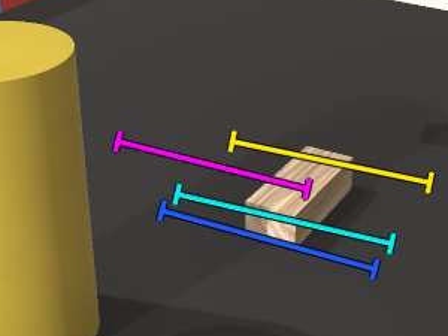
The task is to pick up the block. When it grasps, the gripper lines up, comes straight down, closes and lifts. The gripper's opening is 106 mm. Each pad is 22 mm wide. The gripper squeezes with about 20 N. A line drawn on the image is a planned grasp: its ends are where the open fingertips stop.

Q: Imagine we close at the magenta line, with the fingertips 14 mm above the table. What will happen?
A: A finger hits the block on the way in.
